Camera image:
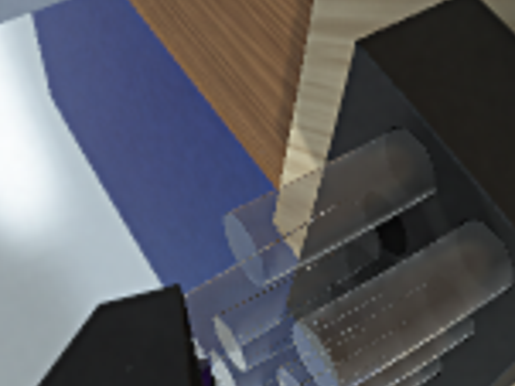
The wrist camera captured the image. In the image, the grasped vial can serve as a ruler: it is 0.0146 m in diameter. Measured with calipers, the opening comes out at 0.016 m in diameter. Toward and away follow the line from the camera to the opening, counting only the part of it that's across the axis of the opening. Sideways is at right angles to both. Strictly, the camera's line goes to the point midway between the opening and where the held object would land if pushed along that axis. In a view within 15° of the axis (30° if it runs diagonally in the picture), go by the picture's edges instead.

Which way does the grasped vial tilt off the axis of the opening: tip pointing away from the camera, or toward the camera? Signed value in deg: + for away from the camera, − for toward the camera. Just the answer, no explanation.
3
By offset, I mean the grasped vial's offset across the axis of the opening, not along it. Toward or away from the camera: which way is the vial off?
Toward the camera
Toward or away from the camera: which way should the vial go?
Away from the camera
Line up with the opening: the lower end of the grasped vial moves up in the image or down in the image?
down
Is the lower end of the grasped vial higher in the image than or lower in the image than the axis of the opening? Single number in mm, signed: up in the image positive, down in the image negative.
1.6
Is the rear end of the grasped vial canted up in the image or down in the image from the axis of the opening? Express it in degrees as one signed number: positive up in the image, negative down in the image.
-4
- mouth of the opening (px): (384, 223)
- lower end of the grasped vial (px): (361, 228)
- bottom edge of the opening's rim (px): (401, 255)
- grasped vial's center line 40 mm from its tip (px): (206, 324)
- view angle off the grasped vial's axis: 62°
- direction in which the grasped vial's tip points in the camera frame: [0.84, -0.39, 0.38]
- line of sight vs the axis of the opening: 64°
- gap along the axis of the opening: 6.9 mm
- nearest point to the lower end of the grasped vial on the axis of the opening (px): (359, 237)
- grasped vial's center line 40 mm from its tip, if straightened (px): (196, 313)
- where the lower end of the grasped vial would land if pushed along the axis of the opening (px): (386, 214)
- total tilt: 5°
